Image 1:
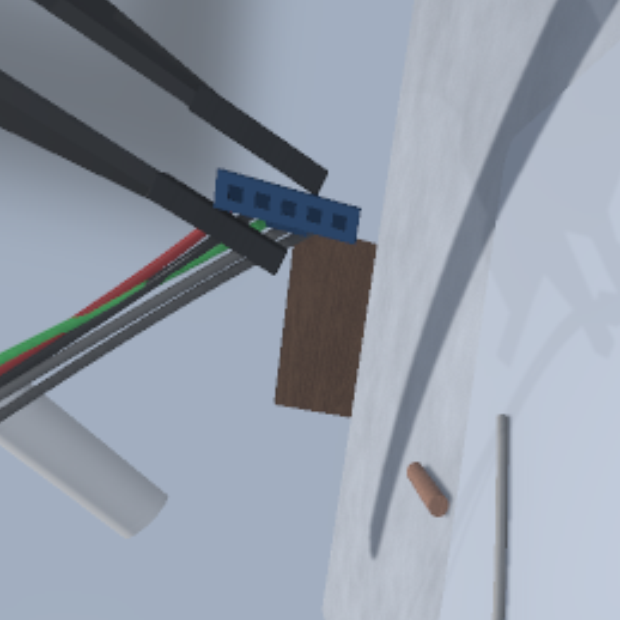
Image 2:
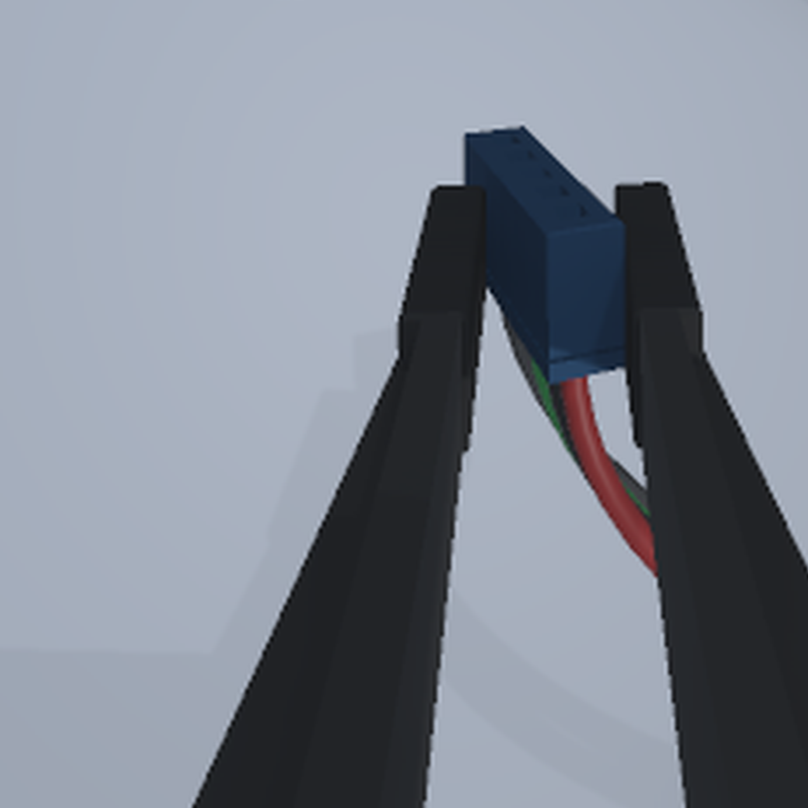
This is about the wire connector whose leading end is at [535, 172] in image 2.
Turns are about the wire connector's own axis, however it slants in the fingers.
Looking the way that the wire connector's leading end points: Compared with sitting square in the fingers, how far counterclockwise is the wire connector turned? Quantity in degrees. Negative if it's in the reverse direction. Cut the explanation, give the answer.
-19.3
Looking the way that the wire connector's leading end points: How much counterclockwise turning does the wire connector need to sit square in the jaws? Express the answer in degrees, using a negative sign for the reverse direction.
19.3
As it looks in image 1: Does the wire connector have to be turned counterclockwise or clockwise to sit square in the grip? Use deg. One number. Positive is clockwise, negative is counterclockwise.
19.3
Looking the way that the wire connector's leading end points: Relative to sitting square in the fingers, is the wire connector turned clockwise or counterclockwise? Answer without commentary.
Clockwise
